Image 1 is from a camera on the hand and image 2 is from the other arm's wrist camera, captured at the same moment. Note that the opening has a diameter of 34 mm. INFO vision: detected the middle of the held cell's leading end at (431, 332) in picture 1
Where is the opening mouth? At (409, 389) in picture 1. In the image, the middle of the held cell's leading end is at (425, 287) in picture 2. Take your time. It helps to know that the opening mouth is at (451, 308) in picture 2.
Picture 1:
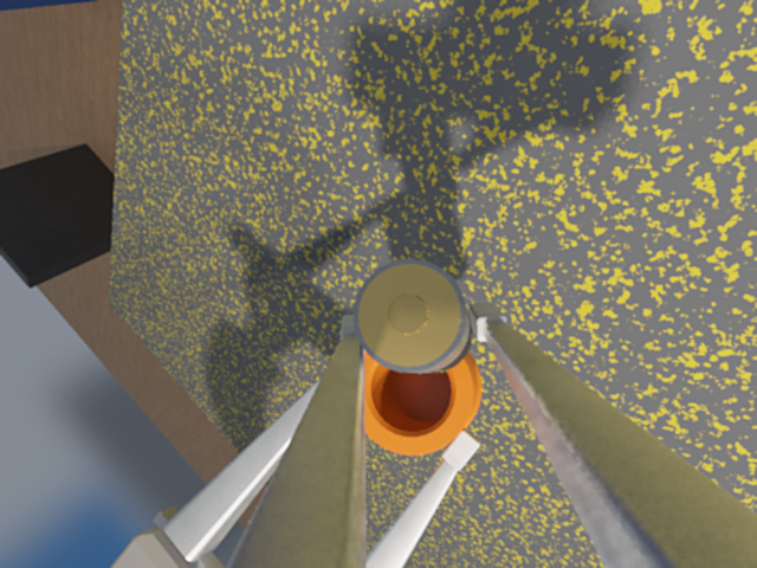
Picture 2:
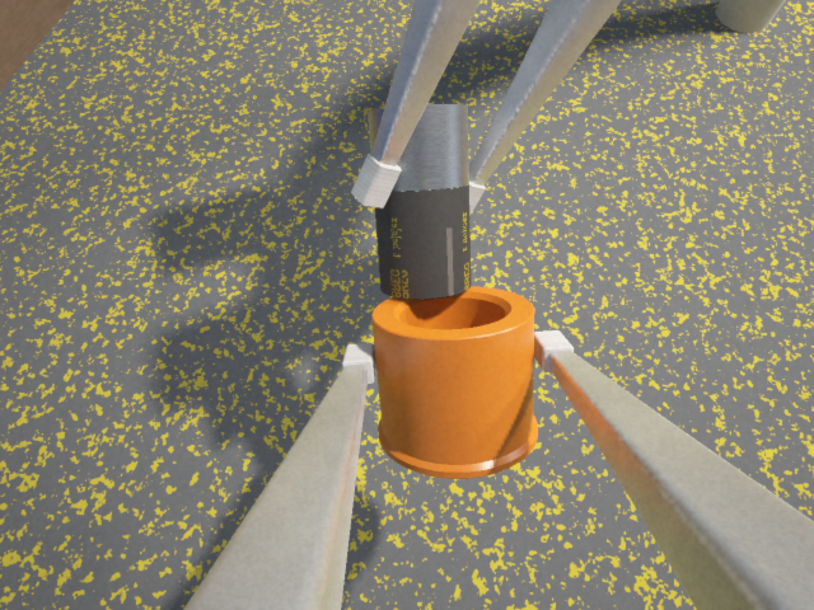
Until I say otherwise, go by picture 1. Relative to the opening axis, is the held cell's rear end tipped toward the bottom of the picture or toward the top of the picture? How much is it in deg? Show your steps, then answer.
Tip at (431, 332)
50 mm back along its center line: (414, 318)
If it were straight, that would be at (409, 321)
The difference has a component of 2.4 px toward the top of the picture
At about 3.22 px/mm, that's 2.4 / 3.22 = 0.7 mm
Its rear end leans asin(0.7 / 50) = 1° that way, so its tip points toward the bottom of the picture
So: up, 1 deg
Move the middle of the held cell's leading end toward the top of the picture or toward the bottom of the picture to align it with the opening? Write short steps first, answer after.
Tip at (431, 332), opening at (409, 389)
Gap along the axis ≈ 0.6 mm
Pushed straight in, it lands at (432, 332)
Its miss has a component of 56.6 px toward the top of the picture
Scale that way ≈ 2.47 px/mm
Offset = 56.6 / 2.47 = 22.9 mm
So: down
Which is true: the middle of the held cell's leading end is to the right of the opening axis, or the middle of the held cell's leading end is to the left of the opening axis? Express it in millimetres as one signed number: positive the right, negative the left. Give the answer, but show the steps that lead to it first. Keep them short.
Tip at (431, 332), opening at (409, 389)
Gap along the axis ≈ 0.6 mm
Pushed straight in, it lands at (432, 332)
Its miss has a component of 23.7 px to the right
Scale that way ≈ 2.41 px/mm
Offset = 23.7 / 2.41 = 9.8 mm
So: 9.8
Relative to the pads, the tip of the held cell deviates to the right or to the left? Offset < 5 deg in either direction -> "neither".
right
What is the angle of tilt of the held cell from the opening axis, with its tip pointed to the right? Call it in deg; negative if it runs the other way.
-2
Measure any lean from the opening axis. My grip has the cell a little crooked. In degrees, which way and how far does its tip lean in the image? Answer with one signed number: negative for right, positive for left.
2°
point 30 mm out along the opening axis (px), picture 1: (393, 393)
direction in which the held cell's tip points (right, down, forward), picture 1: [0.23, 0.19, 0.96]
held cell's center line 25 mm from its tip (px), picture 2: (422, 218)
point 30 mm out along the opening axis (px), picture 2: (447, 214)
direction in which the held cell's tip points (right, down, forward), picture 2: [0.06, 0.96, 0.28]
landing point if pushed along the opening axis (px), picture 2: (425, 289)
